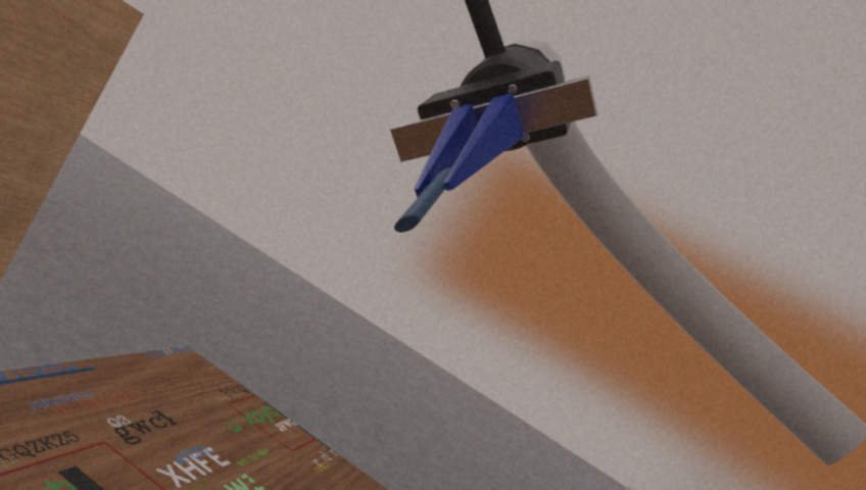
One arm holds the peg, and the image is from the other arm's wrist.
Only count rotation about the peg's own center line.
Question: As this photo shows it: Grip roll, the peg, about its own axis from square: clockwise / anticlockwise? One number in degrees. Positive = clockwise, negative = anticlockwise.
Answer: -16
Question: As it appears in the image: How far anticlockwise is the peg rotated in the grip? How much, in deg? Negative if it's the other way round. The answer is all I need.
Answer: 16
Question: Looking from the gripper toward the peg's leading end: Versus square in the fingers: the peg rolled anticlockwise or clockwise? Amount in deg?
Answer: 16° clockwise
